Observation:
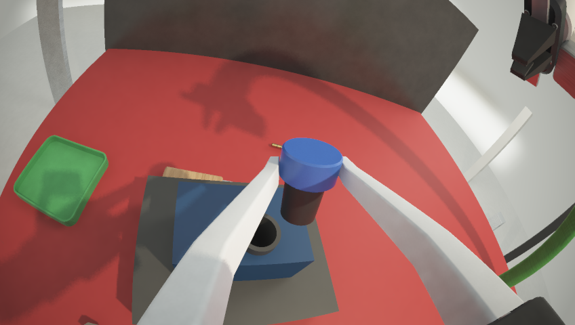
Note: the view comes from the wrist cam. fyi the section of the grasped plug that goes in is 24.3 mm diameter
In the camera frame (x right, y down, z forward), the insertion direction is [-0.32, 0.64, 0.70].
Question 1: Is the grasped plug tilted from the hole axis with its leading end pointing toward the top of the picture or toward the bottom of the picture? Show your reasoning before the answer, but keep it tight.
Leading end at x=297, y=213
30 mm back along its center line: x=307, y=174
If it were straight, that would be at x=317, y=186
The difference has a component of 13.0 px toward the top of the picture
At about 1.4 px/mm, that's 13.0 / 1.4 = 9.3 mm
Its upper end leans asin(9.3 / 30) = 18° that way, so its leading end points toward the bottom of the picture
So: Down
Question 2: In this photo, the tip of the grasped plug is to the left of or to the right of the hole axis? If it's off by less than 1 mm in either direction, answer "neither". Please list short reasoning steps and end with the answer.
Leading end at x=297, y=213, hole at x=260, y=231
Gap along the axis ≈ 30.8 mm
Pushed straight in, it lands at x=283, y=232
Its miss has a component of 23.5 px to the right
Scale that way ≈ 1.32 px/mm
Offset = 23.5 / 1.32 = 17.8 mm
So: Right
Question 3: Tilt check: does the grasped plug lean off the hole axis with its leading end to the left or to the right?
Right
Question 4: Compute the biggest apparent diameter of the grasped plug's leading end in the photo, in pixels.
35 px
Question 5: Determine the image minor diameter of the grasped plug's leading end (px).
23 px
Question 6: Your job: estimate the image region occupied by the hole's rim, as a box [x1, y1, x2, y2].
[243, 216, 276, 247]
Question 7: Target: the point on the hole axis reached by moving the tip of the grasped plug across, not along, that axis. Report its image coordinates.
x=271, y=211
